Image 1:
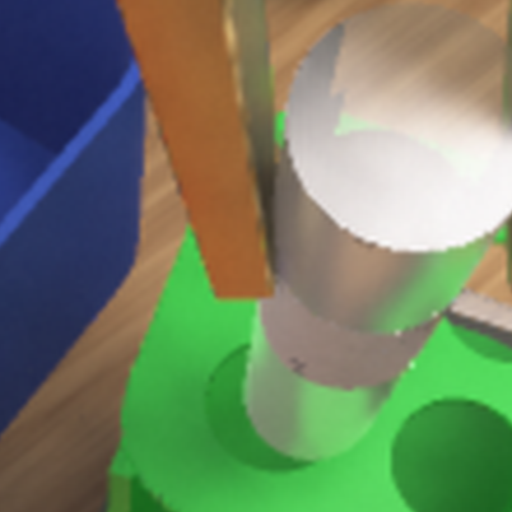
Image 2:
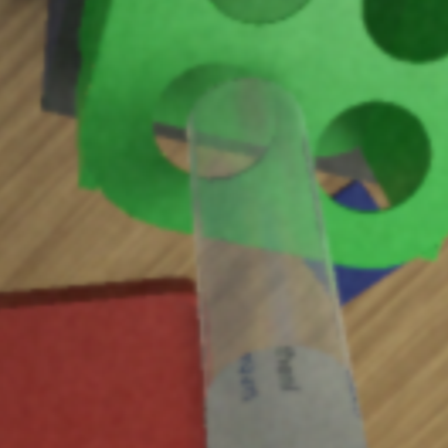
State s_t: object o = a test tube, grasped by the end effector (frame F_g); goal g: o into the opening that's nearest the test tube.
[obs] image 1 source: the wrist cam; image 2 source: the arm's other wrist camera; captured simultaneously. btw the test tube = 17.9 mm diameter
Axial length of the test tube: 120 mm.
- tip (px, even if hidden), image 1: (311, 393)
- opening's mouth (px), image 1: (277, 404)
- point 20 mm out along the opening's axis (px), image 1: (292, 342)
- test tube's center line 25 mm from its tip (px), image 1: (324, 361)
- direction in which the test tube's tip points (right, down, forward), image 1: [-0.10, 0.22, 0.97]
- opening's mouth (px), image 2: (215, 122)
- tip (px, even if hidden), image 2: (245, 124)
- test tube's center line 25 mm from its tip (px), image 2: (258, 223)
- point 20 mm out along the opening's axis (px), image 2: (229, 168)
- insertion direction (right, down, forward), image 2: [-0.19, -0.37, 0.91]
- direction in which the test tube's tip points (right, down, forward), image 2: [-0.14, -0.58, 0.80]
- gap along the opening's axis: 3.0 mm
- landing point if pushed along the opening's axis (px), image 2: (243, 118)
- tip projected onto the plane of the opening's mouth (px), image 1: (309, 402)
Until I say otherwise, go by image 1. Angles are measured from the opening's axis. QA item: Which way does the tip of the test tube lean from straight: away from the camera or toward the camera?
The tip leans 14° away from the camera.
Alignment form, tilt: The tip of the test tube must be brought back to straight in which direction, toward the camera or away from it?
The tip must be brought back 14° toward the camera.
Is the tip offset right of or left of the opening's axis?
right
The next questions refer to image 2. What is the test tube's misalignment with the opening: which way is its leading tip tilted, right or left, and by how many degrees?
Right, 6 degrees
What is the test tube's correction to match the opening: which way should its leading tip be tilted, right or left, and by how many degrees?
Left, 6 degrees
